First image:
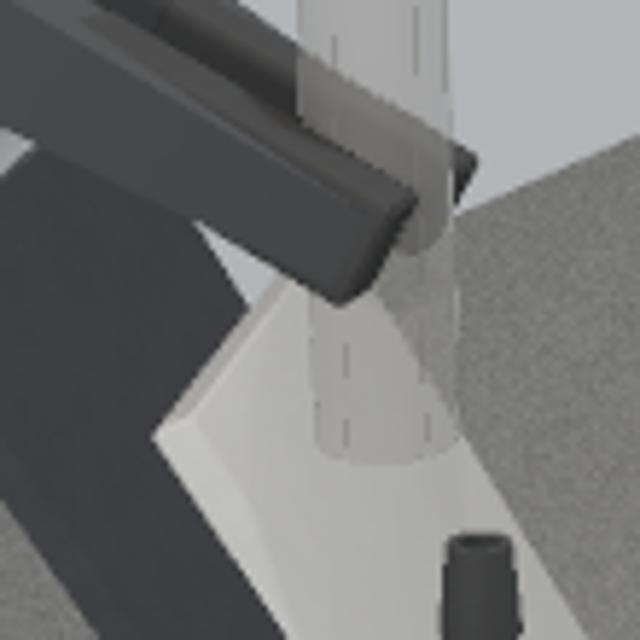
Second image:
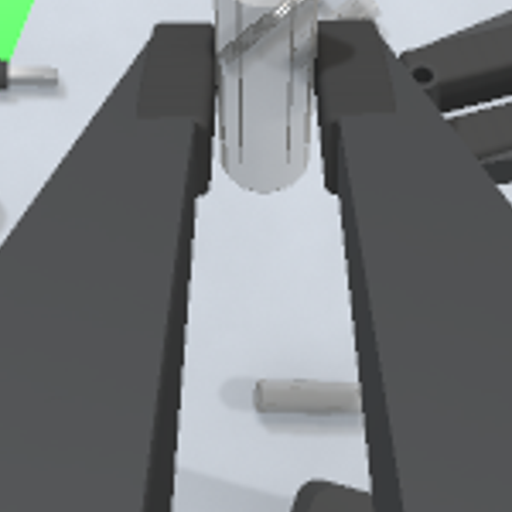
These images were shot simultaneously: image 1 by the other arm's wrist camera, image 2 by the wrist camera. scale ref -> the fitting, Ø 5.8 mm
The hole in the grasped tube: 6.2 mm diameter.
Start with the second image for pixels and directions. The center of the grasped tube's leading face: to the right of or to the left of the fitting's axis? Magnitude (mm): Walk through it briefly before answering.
Leading end at (264, 156), fitting at (422, 75)
Gap along the axis ≈ 0.2 mm
Pushed straight on, it lands at (264, 157)
Its miss has a component of 151.9 px to the left
Scale that way ≈ 7.65 px/mm
Offset = 151.9 / 7.65 = 19.9 mm
Answer: left, 19.9 mm

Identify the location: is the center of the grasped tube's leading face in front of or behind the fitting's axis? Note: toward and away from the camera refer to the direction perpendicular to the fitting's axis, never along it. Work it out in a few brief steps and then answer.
The second image: leading end at (264, 156), fitting at (422, 75)
The first image: leading end at (387, 442), fitting at (479, 542)
Let g be the gap along the axis, d the offset away from the second image's camera, and s the offset to the right in the second image
s ≈ -19.8 mm
In the second image it looks -13.1 mm out along the axis: 0.62 g + 0.78 d + 0.08 s = -13.1
In the first image it looks 7.9 mm out along the axis: 0.95 g - 0.11 d - 0.3 s = 7.9
Solving: g = 0.3 mm, d = -15.0 mm
Answer: in front

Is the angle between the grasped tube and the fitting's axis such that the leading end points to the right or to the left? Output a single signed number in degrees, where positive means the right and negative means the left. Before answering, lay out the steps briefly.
Leading end at (264, 156)
20 mm back along its center line: (265, 59)
If it were straight, that would be at (262, 59)
The difference has a component of 2.9 px to the right
At about 8.72 px/mm, that's 2.9 / 8.72 = 0.3 mm
Its rear end leans asin(0.3 / 20) = 1° that way, so its leading end points to the left
Answer: -1
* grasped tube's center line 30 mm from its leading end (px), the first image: (374, 60)
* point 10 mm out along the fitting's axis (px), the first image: (476, 398)
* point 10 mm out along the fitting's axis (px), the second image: (429, 27)
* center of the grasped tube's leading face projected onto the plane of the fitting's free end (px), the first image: (387, 445)
